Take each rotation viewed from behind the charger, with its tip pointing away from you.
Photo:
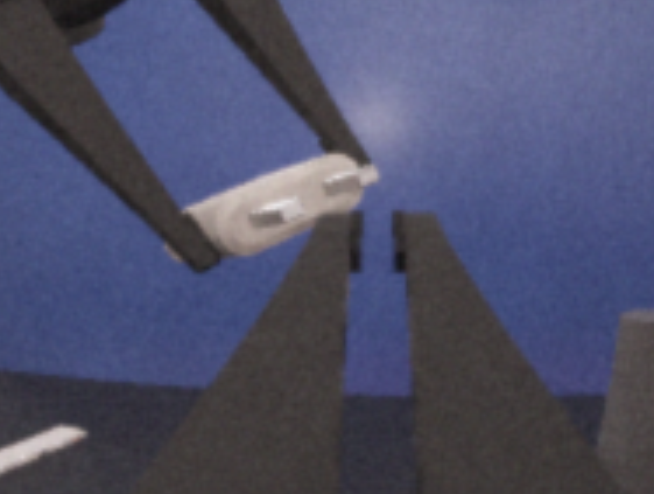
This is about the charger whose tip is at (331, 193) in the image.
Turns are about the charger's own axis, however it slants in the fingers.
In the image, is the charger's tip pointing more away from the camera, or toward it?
toward
